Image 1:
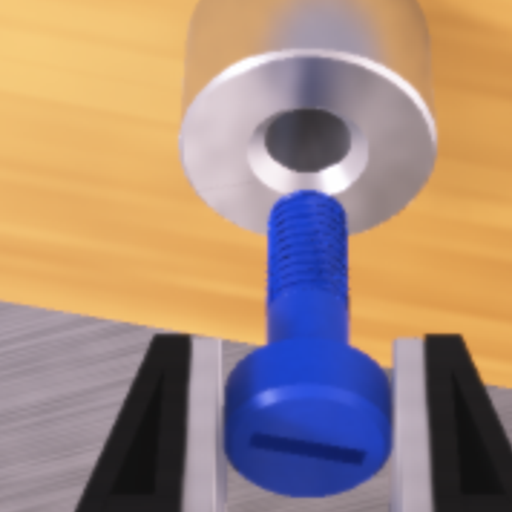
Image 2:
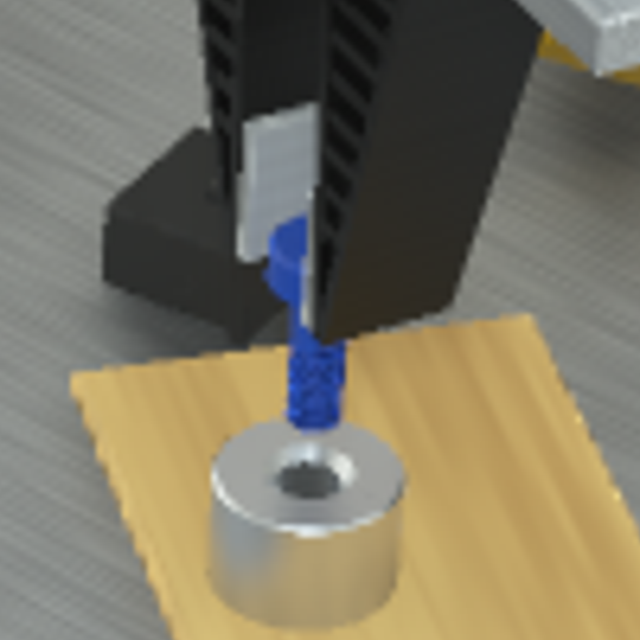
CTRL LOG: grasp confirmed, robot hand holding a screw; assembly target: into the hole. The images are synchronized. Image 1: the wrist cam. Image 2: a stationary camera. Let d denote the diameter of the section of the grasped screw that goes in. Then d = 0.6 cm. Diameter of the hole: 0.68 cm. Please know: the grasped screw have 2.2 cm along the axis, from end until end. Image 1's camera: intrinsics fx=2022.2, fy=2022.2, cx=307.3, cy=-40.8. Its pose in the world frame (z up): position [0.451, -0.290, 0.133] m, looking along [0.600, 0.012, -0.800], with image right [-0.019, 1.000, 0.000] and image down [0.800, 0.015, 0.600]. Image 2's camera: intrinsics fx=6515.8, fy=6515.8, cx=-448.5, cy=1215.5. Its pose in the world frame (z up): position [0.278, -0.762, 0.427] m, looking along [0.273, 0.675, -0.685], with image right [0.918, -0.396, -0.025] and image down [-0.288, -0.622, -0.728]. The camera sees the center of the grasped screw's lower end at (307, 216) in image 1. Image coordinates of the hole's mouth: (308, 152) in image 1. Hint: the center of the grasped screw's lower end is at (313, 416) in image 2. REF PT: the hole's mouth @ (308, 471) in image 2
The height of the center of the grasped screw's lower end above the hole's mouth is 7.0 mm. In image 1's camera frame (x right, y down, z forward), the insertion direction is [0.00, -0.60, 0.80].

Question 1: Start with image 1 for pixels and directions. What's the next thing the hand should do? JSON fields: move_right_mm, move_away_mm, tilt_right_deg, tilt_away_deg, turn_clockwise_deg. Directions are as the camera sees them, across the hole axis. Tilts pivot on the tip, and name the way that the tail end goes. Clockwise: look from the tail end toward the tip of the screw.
{"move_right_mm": 0.0, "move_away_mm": -0.1, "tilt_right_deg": 0, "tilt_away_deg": 0, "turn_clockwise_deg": 0}
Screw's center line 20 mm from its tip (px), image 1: (307, 425)
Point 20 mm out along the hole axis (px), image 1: (308, 346)
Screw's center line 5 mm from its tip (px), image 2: (316, 377)
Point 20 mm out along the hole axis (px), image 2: (319, 313)
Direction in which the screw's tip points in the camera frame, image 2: [0.02, 0.73, 0.69]
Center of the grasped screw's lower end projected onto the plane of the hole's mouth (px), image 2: (309, 471)
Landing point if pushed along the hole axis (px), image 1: (307, 153)
